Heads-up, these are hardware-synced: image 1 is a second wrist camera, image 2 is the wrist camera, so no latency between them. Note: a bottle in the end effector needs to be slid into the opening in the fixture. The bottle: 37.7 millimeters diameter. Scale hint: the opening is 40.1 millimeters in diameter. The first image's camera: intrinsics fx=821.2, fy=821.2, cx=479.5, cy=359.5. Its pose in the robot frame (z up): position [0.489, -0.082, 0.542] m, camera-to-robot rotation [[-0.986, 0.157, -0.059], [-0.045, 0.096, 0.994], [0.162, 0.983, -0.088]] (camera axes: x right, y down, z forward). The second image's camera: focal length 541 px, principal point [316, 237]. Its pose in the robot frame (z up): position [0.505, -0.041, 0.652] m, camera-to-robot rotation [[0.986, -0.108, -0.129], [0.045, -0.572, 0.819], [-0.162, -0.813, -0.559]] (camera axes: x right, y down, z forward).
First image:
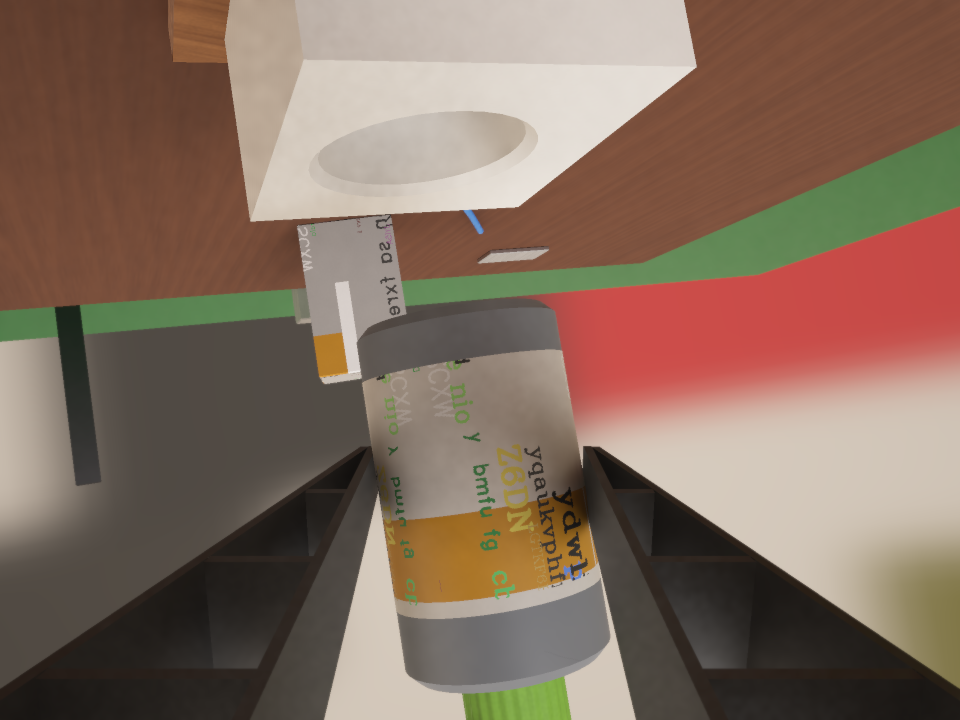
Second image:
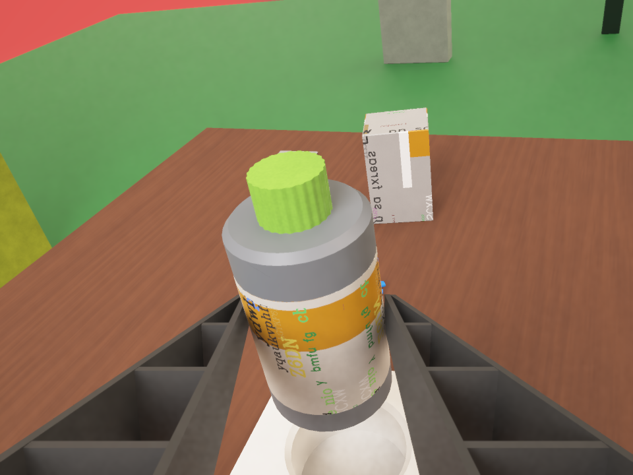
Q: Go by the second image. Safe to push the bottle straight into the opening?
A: Yes. It's lined up and straight, so guide it straight in.
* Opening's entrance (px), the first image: [424, 159]
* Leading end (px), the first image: [454, 318]
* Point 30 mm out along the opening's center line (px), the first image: [449, 312]
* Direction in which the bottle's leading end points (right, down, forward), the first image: [-0.16, -0.98, 0.09]
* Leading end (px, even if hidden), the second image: [331, 383]
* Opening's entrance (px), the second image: [347, 443]
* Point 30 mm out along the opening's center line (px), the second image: [334, 386]
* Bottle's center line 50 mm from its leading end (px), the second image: [304, 255]
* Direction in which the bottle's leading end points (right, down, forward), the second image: [0.16, 0.81, 0.56]
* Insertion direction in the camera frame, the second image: [0.16, 0.81, 0.56]
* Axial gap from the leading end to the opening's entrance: 31.4 mm
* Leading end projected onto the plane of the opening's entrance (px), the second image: [345, 443]
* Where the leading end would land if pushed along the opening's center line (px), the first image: [428, 158]
